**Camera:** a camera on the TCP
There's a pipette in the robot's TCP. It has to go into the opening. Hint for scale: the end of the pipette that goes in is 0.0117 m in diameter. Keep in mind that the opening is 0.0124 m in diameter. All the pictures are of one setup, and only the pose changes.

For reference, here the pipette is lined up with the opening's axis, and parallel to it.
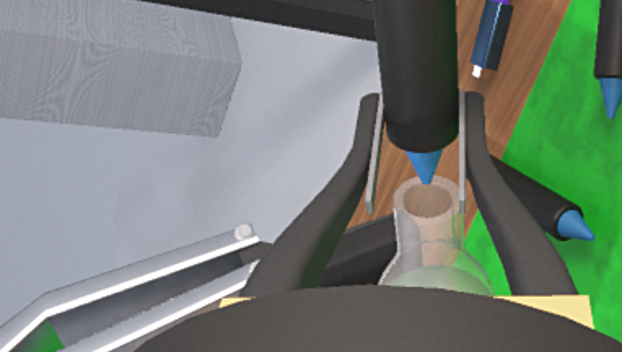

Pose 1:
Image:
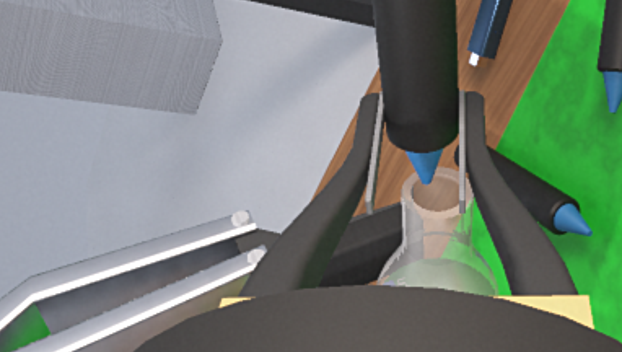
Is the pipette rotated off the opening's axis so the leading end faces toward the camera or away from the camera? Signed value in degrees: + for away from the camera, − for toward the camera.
-1
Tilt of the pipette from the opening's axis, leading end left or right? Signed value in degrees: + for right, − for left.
+3
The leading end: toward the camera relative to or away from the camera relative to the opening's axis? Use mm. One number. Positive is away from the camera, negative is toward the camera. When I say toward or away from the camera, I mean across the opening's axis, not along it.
+3
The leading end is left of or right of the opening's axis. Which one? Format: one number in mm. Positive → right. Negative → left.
-3

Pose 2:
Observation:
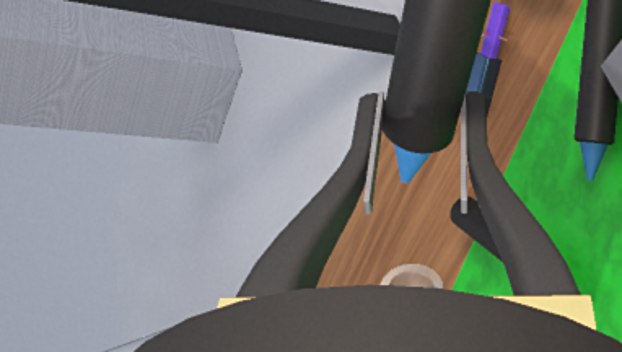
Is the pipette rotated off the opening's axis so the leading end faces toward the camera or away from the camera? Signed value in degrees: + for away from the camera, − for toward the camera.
+2
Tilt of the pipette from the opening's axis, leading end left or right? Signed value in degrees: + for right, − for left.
-13
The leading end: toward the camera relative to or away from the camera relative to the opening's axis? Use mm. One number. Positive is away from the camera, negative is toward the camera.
+3
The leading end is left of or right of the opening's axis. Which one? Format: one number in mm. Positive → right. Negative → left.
+1

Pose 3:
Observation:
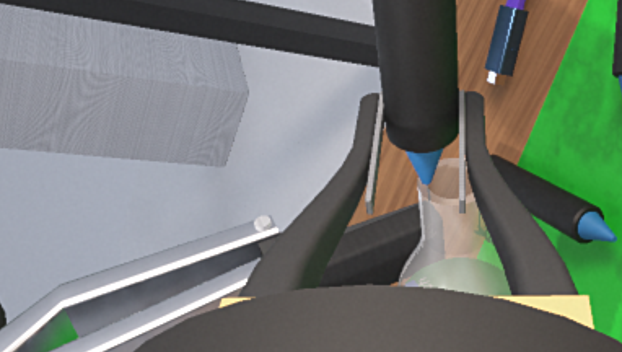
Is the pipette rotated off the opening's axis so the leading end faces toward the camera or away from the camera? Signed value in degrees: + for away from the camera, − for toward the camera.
+2
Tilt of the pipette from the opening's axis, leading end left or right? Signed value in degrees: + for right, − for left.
-1
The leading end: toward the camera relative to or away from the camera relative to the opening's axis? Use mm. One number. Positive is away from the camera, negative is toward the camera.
0
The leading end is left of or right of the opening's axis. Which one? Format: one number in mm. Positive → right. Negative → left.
-6

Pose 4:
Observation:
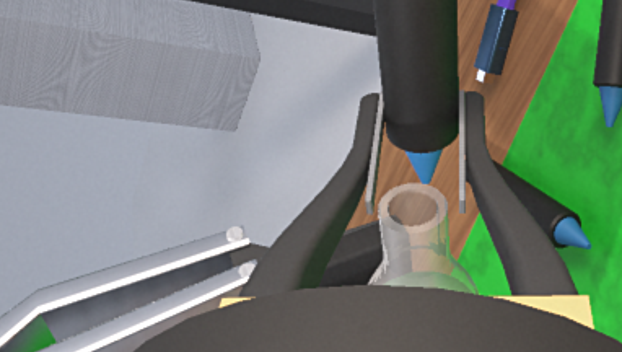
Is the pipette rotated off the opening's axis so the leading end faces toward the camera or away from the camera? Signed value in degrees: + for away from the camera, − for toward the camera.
0
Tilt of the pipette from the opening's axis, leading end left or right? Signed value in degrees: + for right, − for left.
0
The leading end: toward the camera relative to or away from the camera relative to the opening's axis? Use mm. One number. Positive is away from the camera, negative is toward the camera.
0
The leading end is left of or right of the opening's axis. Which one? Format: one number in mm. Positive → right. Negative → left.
+4

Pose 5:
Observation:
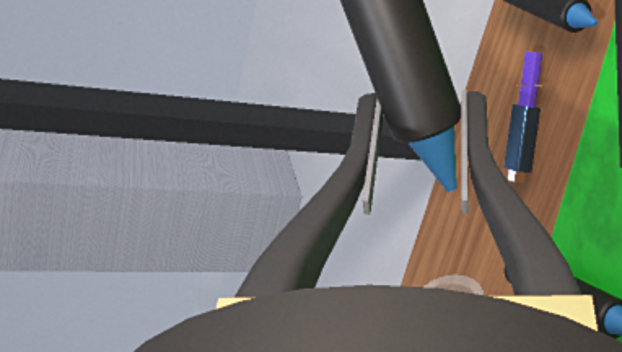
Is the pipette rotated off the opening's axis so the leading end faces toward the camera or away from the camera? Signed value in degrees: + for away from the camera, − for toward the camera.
-14
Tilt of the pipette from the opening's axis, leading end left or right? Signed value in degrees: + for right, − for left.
+9
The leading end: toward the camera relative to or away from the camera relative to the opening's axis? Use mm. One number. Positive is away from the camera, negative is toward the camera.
-1
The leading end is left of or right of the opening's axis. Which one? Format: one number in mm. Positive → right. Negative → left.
+6

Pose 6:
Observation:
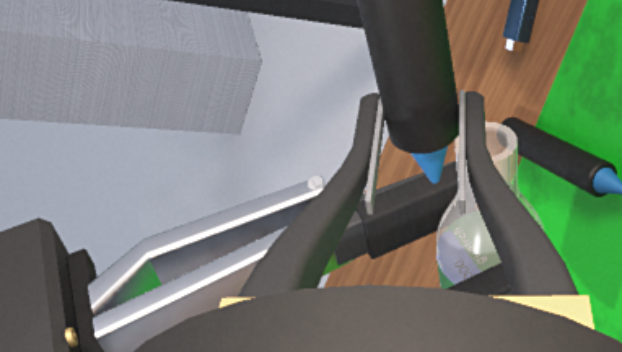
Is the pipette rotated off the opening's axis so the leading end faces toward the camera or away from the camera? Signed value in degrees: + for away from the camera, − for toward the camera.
+1
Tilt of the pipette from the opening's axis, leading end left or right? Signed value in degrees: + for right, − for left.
+3
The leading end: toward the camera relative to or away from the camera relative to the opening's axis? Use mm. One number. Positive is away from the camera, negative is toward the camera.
-24
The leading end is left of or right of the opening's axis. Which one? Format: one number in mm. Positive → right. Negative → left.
-14

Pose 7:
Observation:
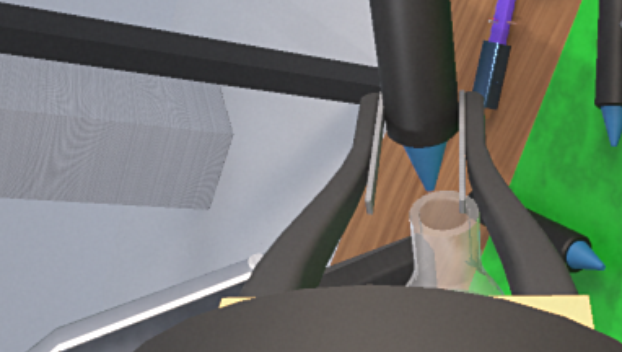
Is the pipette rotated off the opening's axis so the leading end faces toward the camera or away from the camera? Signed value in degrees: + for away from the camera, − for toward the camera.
-6
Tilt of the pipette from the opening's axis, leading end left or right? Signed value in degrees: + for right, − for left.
+1
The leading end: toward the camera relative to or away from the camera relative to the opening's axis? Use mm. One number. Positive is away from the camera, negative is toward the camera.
-3
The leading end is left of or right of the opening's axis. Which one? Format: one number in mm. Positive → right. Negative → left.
-3
